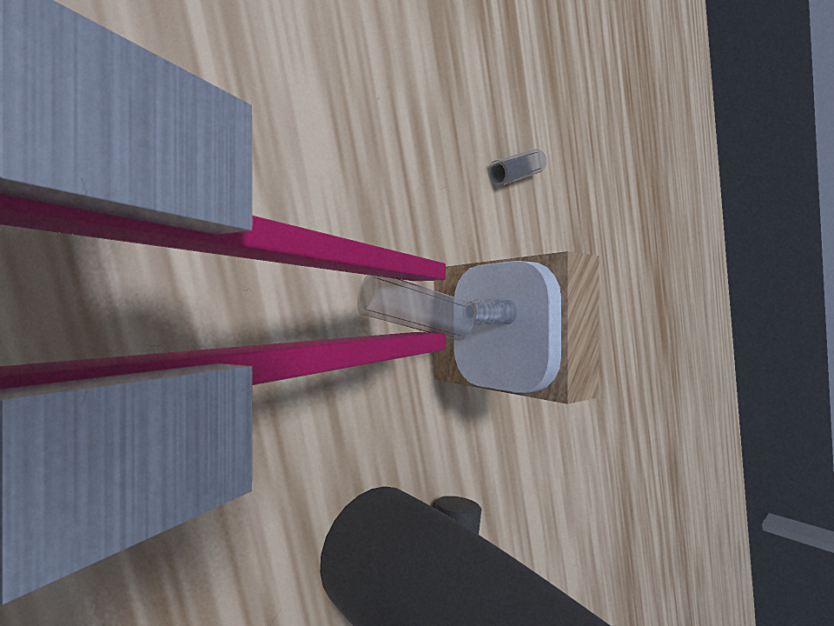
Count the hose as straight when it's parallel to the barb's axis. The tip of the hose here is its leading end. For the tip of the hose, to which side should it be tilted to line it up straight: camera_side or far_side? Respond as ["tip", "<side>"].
["tip", "far_side"]

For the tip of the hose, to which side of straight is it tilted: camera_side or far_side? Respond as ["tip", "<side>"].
["tip", "camera_side"]

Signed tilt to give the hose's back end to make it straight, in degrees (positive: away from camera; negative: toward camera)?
-6.8°

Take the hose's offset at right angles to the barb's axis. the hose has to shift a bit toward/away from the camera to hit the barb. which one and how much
away, 6 mm

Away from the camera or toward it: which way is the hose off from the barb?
toward

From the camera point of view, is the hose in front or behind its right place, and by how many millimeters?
In front, 6 mm

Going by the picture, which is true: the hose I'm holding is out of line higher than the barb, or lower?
lower

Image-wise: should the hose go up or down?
Up

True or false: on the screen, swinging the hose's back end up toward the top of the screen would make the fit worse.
True
